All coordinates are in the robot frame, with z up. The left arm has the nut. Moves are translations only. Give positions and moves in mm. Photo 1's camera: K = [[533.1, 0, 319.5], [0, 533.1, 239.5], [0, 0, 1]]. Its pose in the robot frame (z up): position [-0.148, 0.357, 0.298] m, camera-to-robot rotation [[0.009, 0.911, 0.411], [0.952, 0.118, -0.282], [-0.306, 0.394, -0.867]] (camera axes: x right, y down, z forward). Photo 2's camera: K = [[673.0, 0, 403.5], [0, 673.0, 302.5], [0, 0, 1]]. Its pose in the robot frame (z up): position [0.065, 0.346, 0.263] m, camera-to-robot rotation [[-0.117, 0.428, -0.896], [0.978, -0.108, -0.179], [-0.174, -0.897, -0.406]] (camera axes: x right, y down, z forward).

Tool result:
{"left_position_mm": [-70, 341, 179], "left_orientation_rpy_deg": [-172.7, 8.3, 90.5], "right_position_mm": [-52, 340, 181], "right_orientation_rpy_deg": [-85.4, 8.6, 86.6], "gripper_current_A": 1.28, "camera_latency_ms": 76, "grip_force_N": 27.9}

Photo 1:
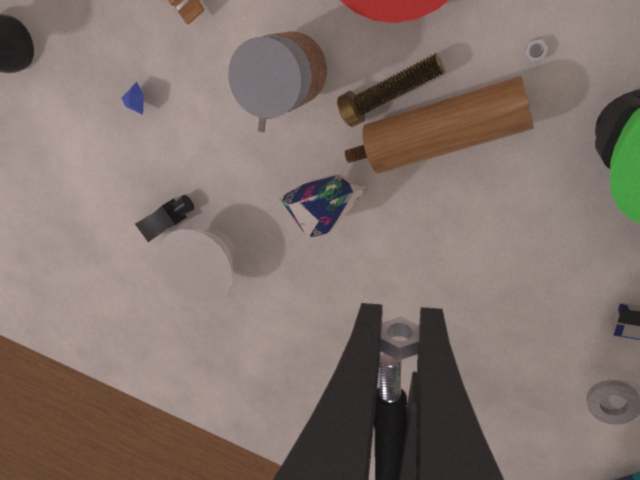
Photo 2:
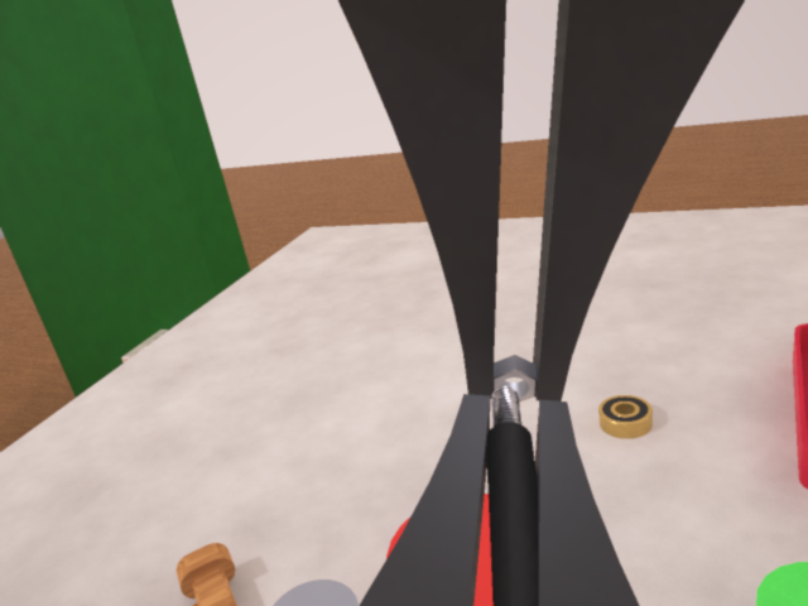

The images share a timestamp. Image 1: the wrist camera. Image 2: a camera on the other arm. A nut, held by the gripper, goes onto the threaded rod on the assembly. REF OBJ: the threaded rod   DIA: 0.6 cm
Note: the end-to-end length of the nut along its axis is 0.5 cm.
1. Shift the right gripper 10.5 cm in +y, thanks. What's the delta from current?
[0, 105, 0]

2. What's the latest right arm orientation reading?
[-85.4, 8.6, 86.6]
